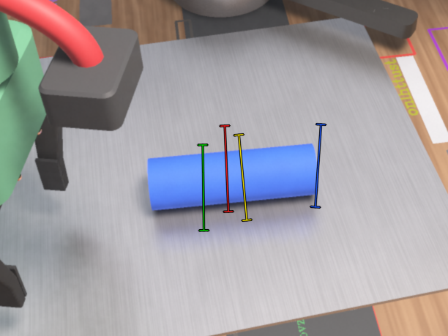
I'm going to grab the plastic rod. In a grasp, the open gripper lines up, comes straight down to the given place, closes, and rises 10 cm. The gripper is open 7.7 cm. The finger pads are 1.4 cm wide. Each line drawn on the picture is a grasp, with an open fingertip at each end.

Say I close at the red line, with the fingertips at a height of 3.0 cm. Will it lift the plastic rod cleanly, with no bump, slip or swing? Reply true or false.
false
